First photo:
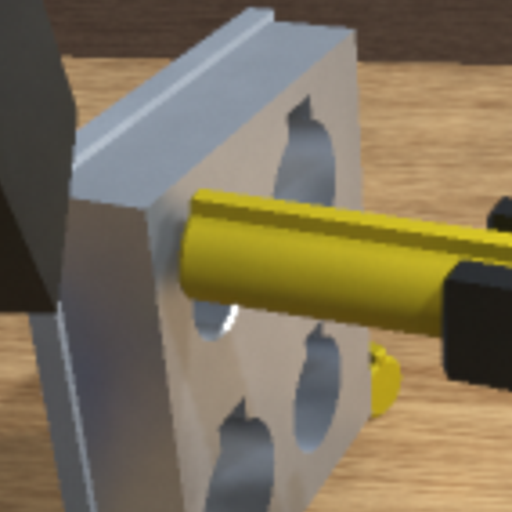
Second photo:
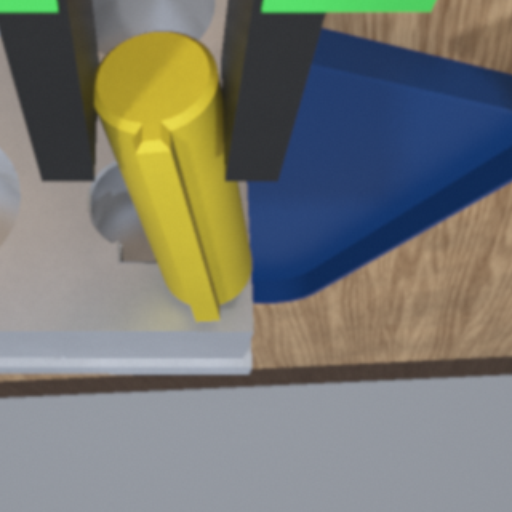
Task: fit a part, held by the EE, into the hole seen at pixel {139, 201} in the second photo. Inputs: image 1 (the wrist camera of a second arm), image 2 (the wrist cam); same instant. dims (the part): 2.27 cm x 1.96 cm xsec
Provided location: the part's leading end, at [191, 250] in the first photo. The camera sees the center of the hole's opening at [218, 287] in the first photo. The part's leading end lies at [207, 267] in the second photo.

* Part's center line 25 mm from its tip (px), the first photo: [311, 268]
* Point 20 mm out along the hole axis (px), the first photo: [302, 301]
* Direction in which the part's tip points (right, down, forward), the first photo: [-0.98, -0.15, 0.14]
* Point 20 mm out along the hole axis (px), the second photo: [138, 161]
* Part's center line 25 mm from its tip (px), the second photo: [191, 211]
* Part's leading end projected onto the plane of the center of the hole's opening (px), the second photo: [206, 272]
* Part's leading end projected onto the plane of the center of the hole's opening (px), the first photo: [176, 248]

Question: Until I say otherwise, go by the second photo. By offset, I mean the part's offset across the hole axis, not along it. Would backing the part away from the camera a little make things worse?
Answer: No

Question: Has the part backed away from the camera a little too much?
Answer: No

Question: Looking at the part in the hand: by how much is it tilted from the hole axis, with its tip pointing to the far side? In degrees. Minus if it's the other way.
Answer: -5

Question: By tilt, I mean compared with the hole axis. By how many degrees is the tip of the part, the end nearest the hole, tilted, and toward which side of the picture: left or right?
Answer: 11° to the right
